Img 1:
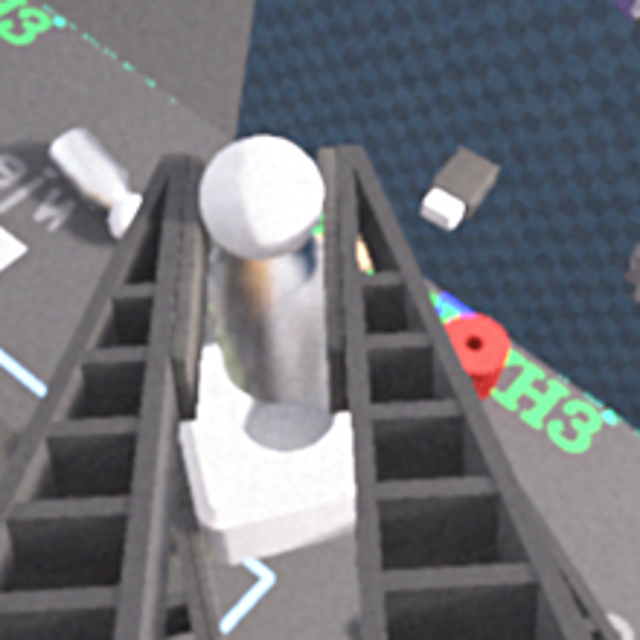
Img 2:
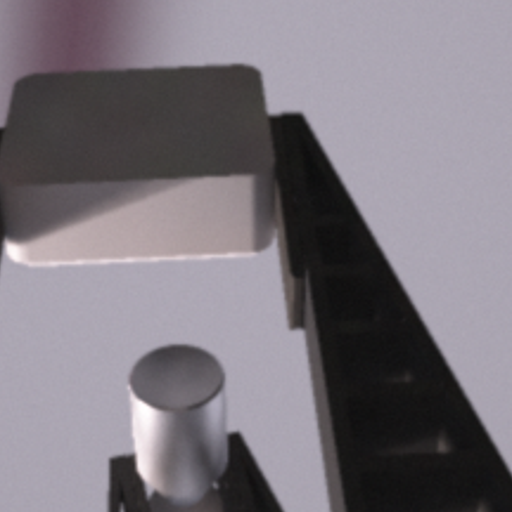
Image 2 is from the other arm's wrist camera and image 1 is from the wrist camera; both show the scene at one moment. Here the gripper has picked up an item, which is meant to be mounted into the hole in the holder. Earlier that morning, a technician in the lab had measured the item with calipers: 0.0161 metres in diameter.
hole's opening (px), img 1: [287, 407]
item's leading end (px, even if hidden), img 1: [279, 354]
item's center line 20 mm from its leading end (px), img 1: [269, 271]
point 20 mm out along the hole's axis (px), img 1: [280, 340]
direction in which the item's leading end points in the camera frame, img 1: [0.00, 0.59, 0.80]
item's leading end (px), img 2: [176, 375]
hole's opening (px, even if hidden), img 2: [158, 205]
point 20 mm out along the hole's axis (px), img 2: [165, 301]
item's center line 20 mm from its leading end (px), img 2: [182, 457]
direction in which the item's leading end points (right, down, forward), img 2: [-0.03, -0.82, -0.57]
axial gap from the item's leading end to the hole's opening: 29.3 mm
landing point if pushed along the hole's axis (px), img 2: [167, 235]
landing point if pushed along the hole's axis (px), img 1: [290, 453]
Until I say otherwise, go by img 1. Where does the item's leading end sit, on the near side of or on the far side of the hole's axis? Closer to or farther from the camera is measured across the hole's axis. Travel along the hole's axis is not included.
near side
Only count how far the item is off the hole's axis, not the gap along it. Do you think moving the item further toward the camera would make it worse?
Yes
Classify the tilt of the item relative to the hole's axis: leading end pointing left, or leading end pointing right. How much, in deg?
0.0°
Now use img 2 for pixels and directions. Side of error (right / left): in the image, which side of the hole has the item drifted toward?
Right
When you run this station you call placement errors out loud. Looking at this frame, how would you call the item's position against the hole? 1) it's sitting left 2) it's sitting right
2
